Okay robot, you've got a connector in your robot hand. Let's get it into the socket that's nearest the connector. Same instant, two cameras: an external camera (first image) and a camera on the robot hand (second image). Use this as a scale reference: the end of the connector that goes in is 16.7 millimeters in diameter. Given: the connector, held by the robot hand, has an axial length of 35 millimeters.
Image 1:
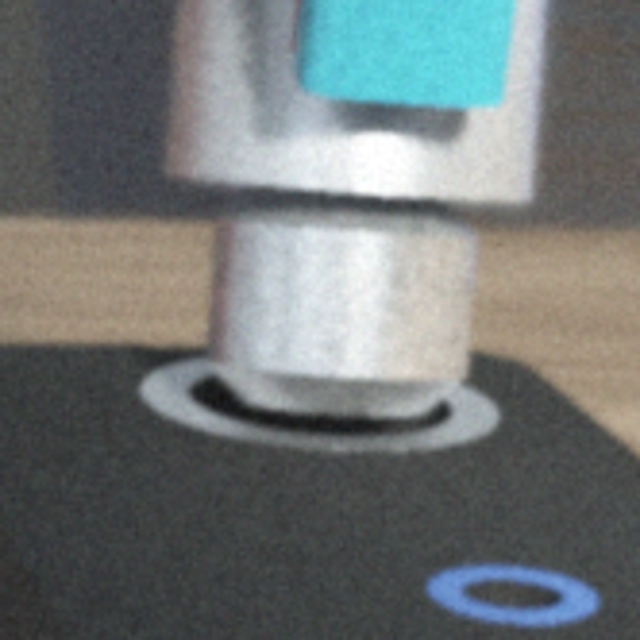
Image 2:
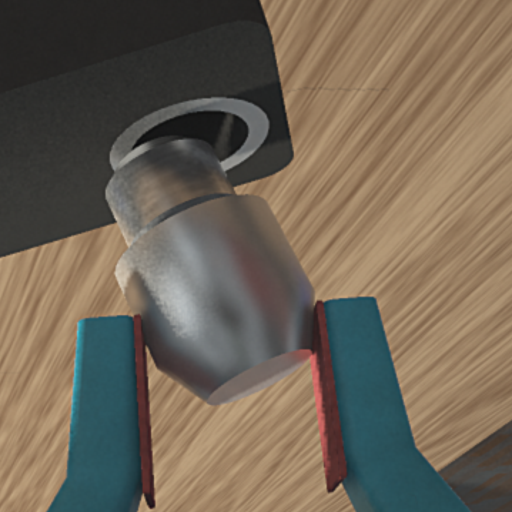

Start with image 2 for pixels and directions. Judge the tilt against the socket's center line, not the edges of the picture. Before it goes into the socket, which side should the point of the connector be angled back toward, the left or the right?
It should be angled back toward the right.
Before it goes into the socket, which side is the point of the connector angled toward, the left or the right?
It's angled toward the left.
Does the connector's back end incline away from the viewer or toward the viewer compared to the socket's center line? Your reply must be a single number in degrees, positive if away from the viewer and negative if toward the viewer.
+1
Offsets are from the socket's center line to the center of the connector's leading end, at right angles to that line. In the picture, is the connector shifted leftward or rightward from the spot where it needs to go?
It's shifted leftward.
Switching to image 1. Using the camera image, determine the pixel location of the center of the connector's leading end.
(334, 406)
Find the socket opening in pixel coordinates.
(321, 401)
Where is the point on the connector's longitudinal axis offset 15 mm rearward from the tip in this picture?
(350, 173)
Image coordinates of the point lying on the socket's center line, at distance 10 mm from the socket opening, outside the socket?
(334, 253)
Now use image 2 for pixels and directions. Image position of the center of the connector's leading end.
(153, 160)
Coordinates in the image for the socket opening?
(190, 144)
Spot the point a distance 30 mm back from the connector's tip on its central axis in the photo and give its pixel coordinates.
(243, 345)
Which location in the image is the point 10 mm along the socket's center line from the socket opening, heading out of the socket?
(206, 205)
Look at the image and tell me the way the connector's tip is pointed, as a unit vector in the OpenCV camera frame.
[-0.42, -0.84, 0.35]
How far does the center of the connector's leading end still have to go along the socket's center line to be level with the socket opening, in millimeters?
1 mm
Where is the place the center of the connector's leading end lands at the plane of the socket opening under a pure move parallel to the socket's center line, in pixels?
(151, 153)
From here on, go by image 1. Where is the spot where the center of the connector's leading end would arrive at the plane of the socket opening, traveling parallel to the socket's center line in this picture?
(332, 424)
